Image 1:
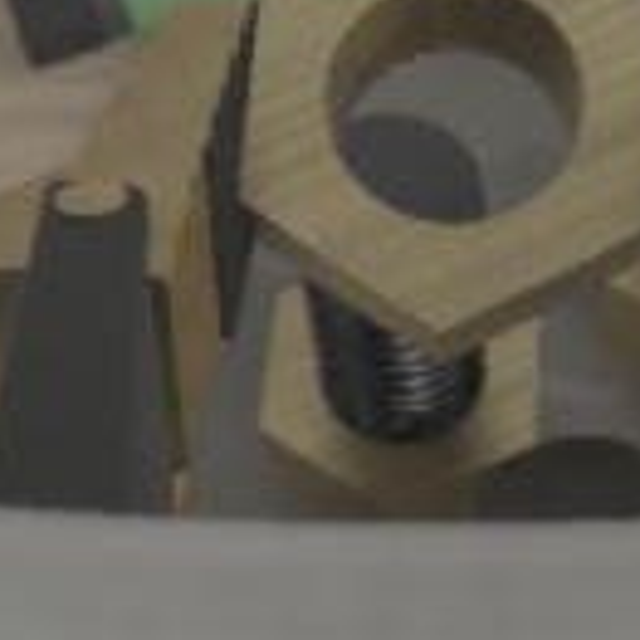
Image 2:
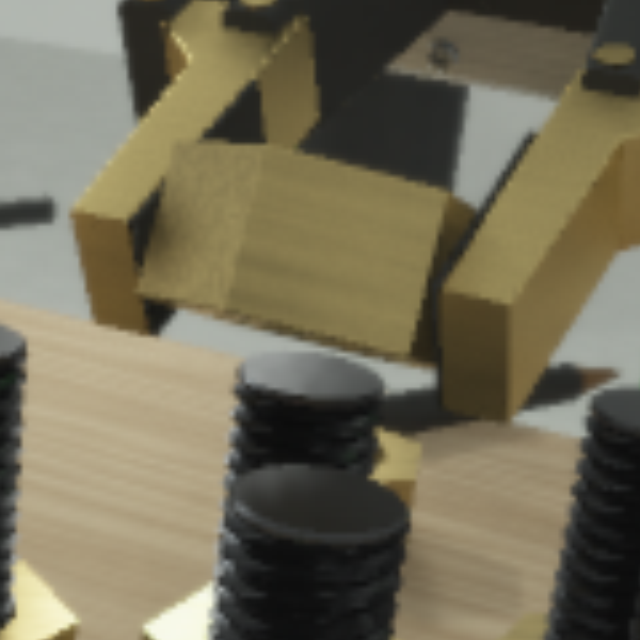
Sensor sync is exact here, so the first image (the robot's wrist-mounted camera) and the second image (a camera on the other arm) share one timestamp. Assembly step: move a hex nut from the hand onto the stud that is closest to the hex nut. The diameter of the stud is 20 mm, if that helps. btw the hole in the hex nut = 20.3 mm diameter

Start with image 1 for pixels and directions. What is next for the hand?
Swing the hex nut's tail end 20 degrees away from the camera, pivoting on its lower end. Shift the hex nut 6.6 mm left and 7.5 mm away from the camera. Then guide it straight on.
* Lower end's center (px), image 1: (454, 158)
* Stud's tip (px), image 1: (385, 185)
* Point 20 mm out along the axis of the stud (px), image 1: (374, 56)
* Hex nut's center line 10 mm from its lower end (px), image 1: (454, 124)
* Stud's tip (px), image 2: (319, 497)
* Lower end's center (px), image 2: (303, 337)
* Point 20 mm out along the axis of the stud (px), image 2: (343, 314)
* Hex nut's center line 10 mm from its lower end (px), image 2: (326, 247)
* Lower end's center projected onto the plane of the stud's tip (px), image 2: (288, 461)
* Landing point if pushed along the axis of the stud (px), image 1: (457, 245)
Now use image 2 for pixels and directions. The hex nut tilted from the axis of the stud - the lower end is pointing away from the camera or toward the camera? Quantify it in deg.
19 degrees toward
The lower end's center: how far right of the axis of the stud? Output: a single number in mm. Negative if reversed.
-3.8
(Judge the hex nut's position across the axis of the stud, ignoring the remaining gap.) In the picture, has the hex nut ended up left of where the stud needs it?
Yes
